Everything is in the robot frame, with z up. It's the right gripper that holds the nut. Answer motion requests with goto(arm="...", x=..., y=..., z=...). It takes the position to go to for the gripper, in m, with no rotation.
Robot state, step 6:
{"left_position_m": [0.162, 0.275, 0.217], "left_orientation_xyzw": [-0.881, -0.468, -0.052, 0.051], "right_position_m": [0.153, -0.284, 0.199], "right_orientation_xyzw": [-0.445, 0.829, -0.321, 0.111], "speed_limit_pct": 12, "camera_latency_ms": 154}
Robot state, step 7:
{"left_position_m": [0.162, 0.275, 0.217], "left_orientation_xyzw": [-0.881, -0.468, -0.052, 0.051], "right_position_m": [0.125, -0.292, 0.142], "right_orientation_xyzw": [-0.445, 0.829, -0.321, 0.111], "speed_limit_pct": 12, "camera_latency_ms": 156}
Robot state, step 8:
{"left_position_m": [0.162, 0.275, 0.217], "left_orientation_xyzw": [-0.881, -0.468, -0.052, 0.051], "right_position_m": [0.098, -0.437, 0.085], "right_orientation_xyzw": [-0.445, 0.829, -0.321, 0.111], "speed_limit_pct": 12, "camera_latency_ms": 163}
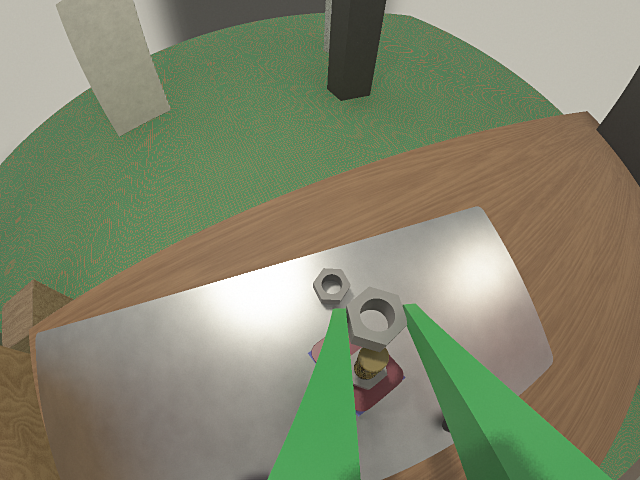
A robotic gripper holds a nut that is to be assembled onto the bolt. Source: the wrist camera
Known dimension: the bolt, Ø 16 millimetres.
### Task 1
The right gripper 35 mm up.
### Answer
goto(arm="right", x=0.098, y=-0.437, z=0.120)
